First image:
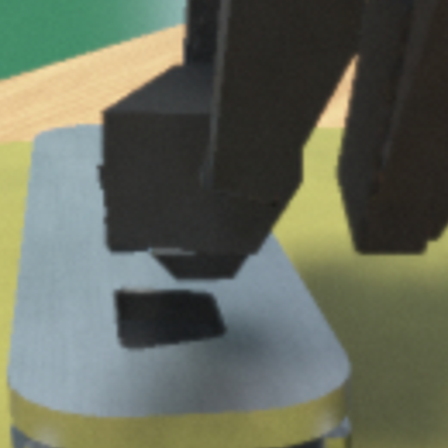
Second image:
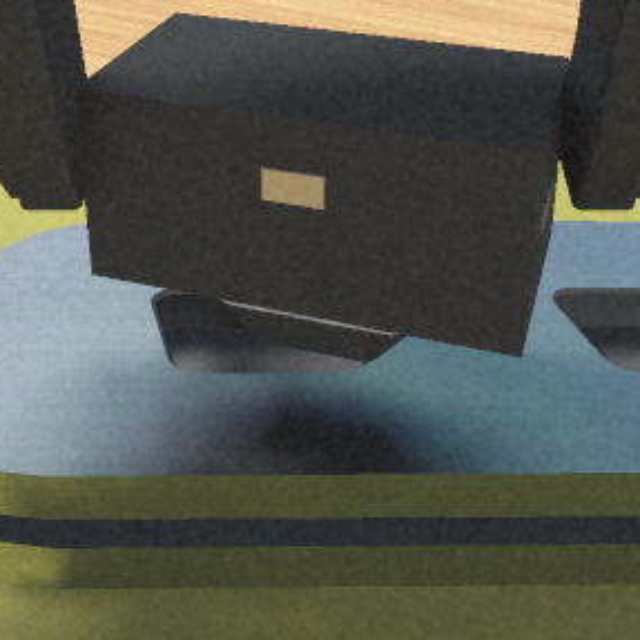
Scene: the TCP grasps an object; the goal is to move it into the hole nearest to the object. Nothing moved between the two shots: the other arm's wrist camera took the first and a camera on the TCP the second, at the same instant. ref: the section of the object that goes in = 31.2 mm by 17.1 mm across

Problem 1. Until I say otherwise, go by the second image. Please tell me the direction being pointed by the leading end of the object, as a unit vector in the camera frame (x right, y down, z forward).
[0.00, 0.91, 0.41]
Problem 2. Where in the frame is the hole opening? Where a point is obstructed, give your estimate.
(270, 328)
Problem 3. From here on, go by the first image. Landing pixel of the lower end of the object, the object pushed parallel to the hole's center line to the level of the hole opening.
(214, 299)
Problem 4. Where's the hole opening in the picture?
(168, 314)
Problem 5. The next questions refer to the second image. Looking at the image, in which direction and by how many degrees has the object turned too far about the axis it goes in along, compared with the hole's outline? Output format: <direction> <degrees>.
clockwise 20
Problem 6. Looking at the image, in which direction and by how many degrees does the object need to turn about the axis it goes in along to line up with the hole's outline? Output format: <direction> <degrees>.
counterclockwise 20
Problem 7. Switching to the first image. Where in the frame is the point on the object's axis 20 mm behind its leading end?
(211, 162)
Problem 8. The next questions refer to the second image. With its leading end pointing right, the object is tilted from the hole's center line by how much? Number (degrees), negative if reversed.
1
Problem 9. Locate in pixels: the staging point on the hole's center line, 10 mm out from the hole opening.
(270, 264)
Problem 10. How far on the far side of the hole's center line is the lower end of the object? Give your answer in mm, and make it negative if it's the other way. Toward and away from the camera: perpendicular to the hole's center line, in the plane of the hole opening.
-9.2
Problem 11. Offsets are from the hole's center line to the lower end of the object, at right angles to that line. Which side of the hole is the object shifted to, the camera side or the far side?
The camera side, 9.2 mm.
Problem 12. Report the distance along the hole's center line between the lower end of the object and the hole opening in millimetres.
6.7 mm
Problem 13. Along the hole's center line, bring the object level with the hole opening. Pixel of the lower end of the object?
(327, 371)
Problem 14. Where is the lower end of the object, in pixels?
(328, 327)
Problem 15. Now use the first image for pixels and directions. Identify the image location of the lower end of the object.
(213, 265)
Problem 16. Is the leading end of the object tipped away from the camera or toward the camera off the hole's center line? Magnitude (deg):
1° away
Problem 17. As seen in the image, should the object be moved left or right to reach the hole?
Left
